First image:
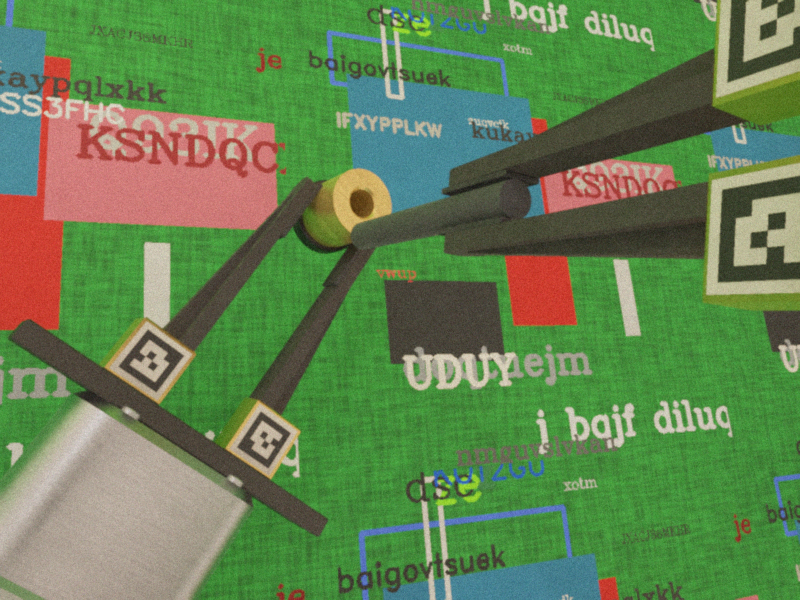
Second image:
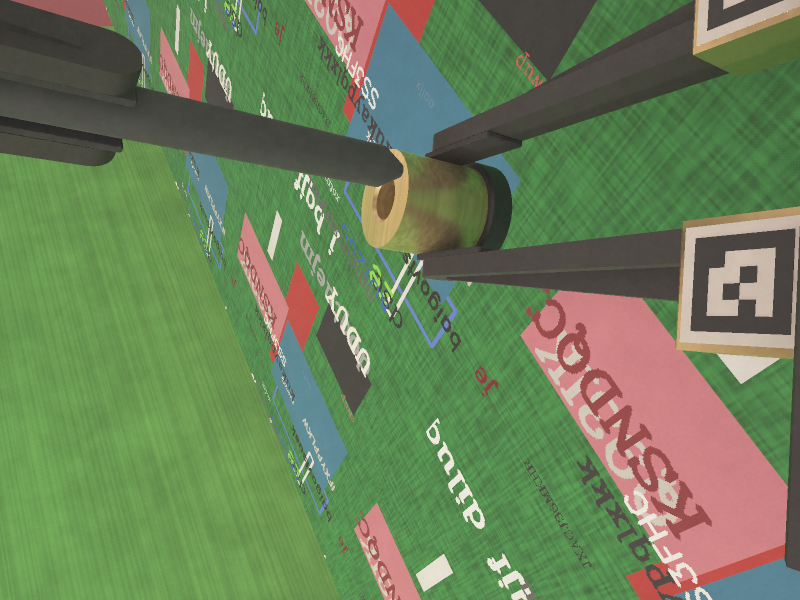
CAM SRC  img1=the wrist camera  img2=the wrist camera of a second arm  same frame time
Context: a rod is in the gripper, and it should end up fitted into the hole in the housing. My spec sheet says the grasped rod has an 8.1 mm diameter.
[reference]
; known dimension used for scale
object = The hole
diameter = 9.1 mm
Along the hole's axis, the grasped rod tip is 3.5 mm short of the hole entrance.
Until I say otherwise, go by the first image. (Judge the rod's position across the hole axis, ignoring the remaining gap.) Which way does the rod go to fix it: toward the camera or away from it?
Away from the camera, 9.2 mm.

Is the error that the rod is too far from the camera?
No
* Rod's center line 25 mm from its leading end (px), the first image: (396, 227)
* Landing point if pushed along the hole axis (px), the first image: (349, 239)
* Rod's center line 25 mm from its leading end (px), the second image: (284, 145)
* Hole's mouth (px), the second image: (383, 198)
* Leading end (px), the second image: (399, 170)
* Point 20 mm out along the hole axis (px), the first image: (401, 188)
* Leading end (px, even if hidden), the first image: (355, 237)
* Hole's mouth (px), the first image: (363, 203)

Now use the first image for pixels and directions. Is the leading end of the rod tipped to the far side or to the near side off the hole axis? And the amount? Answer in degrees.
7.7 degrees to the far side

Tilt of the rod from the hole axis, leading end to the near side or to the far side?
Far side
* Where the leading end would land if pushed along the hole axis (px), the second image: (414, 174)

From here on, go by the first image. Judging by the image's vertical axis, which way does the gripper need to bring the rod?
Up

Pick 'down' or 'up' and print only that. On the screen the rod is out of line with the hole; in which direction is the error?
down

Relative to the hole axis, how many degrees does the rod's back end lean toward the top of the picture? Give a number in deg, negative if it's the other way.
-1.1
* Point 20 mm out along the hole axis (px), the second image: (296, 180)

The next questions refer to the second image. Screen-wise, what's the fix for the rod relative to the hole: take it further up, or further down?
Take it further down on the screen.

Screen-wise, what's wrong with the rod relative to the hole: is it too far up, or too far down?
It's too far up on the screen.
